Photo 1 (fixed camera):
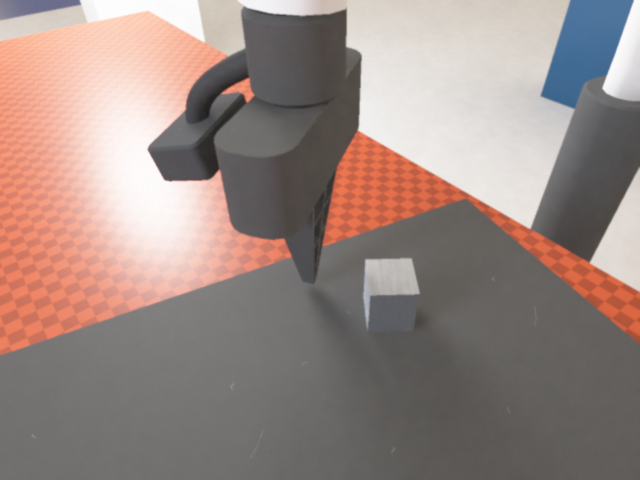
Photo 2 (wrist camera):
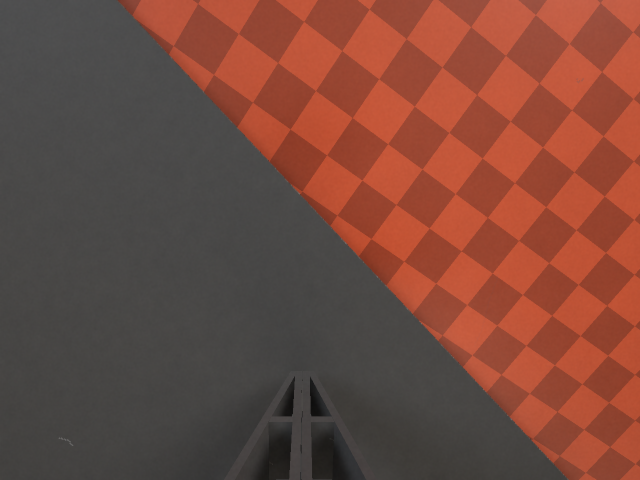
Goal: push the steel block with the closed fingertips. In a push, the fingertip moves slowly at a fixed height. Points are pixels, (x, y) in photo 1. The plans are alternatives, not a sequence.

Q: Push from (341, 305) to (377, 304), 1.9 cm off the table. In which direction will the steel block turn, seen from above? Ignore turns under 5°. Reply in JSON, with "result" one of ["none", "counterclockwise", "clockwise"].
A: {"result": "counterclockwise"}

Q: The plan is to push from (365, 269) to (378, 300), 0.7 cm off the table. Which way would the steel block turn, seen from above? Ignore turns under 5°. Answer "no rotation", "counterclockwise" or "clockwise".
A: counterclockwise

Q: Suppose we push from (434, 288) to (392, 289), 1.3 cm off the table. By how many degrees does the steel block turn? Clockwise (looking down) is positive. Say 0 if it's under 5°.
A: -24

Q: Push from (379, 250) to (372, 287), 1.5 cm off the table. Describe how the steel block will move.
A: It slides, and turns counterclockwise by about 25° (seen from above).
